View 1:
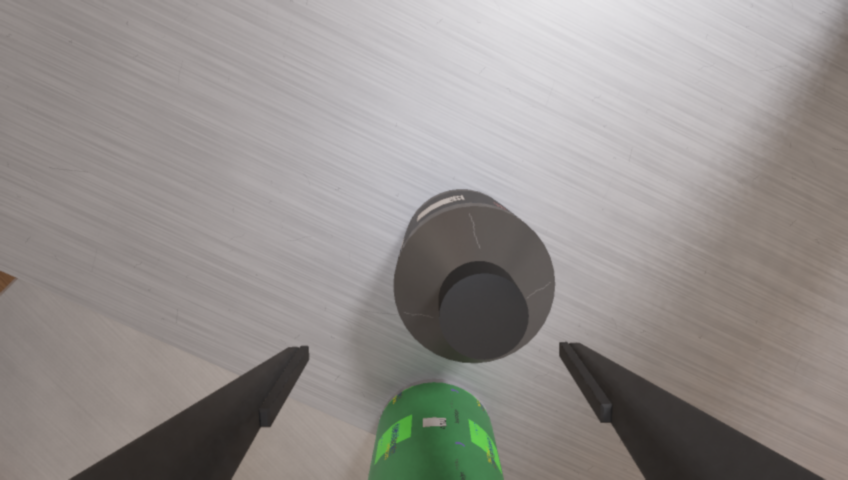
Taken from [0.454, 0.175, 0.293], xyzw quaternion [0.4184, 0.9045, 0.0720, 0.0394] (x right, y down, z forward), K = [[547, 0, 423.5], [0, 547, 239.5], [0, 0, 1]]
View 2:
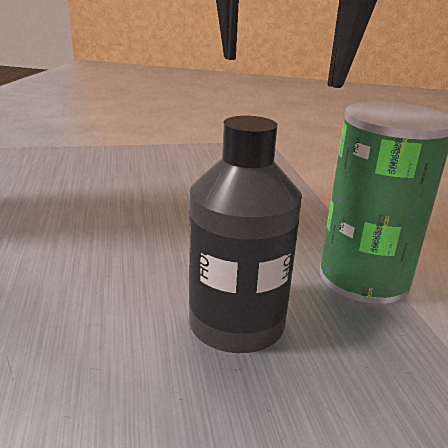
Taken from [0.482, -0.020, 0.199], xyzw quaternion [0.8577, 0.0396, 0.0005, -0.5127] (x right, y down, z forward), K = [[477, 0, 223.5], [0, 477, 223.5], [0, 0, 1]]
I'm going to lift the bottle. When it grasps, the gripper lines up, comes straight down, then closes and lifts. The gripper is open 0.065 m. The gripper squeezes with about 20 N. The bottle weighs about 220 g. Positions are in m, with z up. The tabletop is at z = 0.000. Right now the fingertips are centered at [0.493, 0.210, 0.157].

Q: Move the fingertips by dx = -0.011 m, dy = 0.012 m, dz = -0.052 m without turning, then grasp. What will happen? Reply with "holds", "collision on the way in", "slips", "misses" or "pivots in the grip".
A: holds
